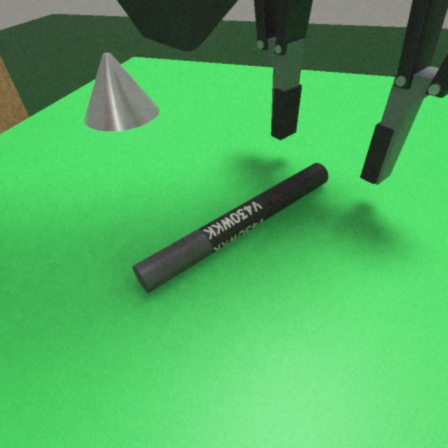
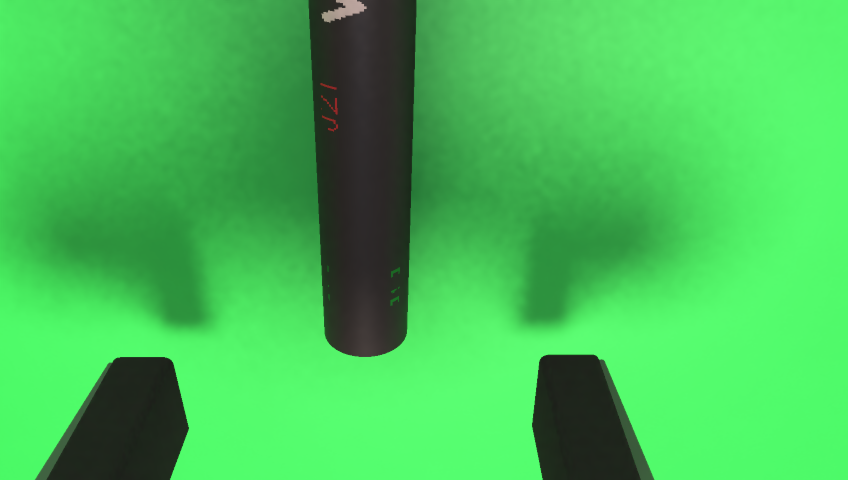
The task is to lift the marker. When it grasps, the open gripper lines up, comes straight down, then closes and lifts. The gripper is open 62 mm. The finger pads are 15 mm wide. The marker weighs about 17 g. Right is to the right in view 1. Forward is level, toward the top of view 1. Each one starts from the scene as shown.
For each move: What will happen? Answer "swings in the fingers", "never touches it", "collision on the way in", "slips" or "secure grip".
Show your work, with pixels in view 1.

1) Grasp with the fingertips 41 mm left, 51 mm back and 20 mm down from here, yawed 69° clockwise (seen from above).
Open fingertips: [248, 266] and [287, 199]
Their height above the table: 4 mm
Way in: a finger hits the marker at [286, 184].
Answer: collision on the way in

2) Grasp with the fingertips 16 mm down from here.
Open fingertips: [286, 156] and [360, 192]
Their height above the table: 8 mm
Way in: clear.
The fingers overlap it by 8 mm from their tips.
Width at the pads: 15 mm
Once gripped, the pads press on it about 5° from head-on.
Weight: about 17 g
Center of mass: [243, 218], 69 mm horizontally from the middle of where it's gripped
The pads can hold that.
Answer: secure grip

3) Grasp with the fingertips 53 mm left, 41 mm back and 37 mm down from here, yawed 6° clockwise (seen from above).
Open fingertips: [220, 213] and [279, 268]
Their height above the table: -13 mm
Way in: a finger hits the table at [281, 271].
Answer: collision on the way in

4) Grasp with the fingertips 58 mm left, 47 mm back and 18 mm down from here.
Open fingertips: [208, 199] and [279, 251]
Their height above the table: 6 mm
Way in: clear.
The fingers overlap it by 10 mm from their tips.
Width at the pads: 15 mm
Once gripped, the pads press on it head-on.
Weight: about 17 g
Center of mass: [243, 218], 2 mm horizontally from the middle of where it's gripped
The pads can hold that.
Answer: secure grip

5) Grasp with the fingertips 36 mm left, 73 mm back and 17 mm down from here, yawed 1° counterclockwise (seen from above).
Open fingertips: [242, 225] and [332, 288]
Their height above the table: 7 mm
Way in: a finger hits the marker at [226, 218].
Answer: collision on the way in
